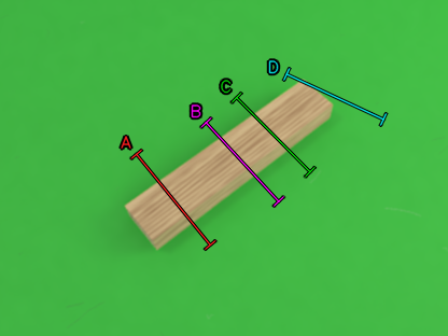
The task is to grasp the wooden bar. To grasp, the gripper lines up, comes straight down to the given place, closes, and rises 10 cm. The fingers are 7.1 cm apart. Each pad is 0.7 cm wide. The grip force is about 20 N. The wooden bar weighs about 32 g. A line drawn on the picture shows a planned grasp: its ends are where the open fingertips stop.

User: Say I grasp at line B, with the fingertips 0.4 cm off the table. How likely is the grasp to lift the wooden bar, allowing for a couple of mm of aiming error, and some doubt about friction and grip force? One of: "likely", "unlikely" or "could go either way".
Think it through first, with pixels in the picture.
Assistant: Open fingertips: (206, 122) and (278, 201)
Way in: clear.
The fingers overlap it by 1.0 cm from their tips.
Width at the pads: 2.6 cm
Once gripped, the pads press on it head-on.
Weight: about 32 g
Center of mass: (235, 158), 0.3 cm horizontally from the middle of where it's gripped
The pads can hold that.
Answer: likely
